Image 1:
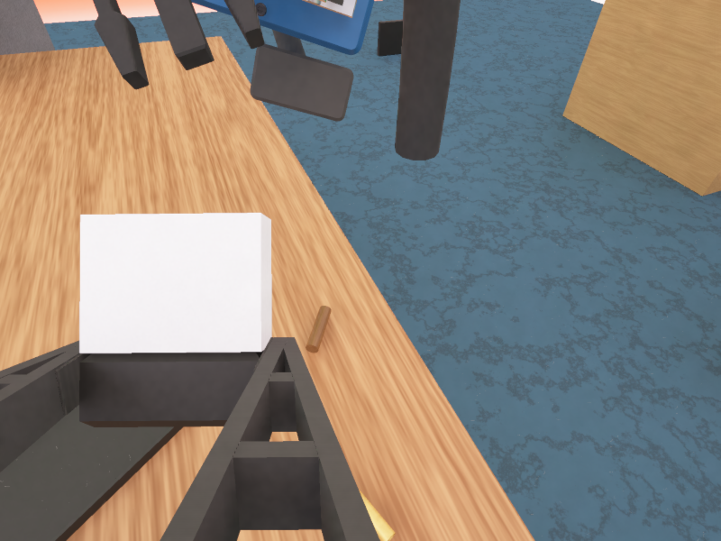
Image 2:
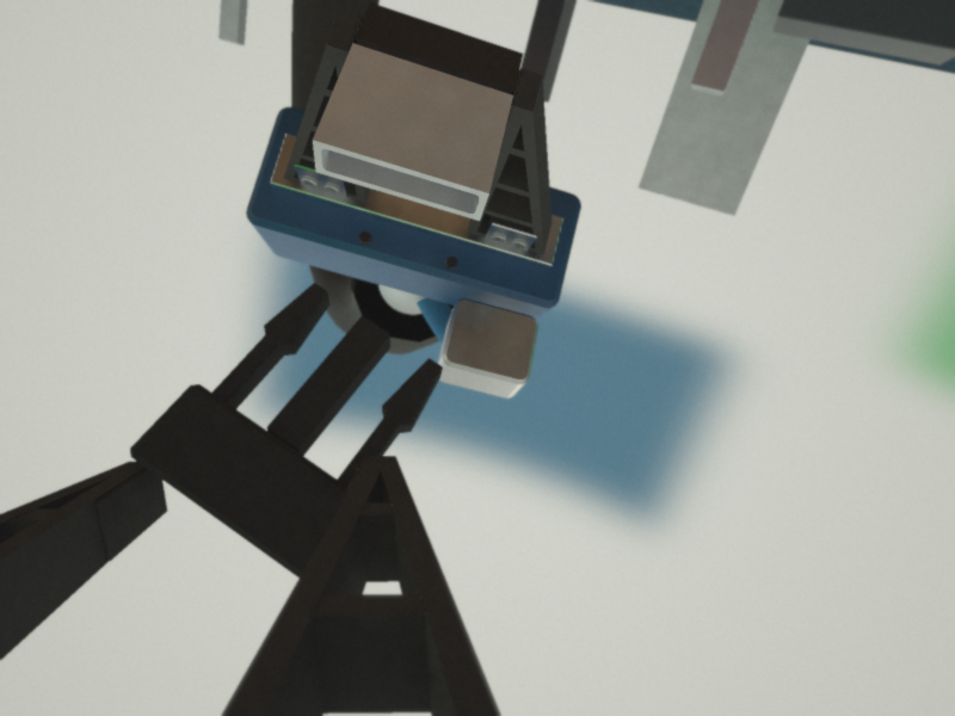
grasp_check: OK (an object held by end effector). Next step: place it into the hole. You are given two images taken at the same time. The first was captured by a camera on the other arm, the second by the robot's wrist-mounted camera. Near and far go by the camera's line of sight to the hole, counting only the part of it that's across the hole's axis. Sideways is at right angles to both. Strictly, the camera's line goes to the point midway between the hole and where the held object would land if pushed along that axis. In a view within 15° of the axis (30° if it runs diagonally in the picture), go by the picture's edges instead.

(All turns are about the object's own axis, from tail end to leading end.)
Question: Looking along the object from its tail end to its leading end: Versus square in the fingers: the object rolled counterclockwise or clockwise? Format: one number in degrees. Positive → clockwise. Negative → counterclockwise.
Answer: 12
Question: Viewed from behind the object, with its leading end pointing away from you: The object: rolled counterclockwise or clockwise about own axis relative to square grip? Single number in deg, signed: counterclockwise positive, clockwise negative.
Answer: -12
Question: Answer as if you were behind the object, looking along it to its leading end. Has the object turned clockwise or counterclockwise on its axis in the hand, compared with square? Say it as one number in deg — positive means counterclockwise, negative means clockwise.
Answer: -12
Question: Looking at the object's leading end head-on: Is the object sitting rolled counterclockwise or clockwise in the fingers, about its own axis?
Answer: counterclockwise
